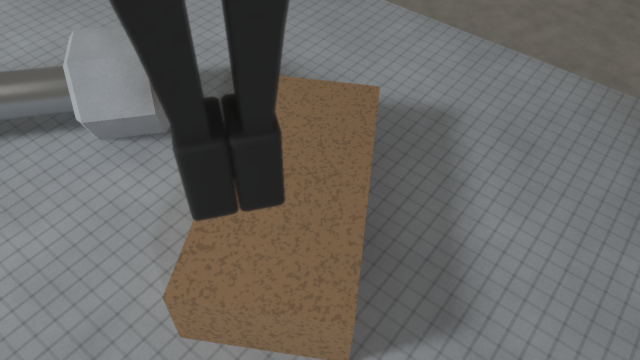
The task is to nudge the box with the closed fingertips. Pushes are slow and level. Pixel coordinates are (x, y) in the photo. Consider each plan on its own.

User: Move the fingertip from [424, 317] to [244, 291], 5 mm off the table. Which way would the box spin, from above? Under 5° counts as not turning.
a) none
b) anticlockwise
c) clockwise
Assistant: c

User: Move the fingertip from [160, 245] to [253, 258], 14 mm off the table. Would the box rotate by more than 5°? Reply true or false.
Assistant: true

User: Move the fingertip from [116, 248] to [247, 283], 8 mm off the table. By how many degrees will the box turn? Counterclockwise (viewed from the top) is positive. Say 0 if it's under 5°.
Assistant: 20
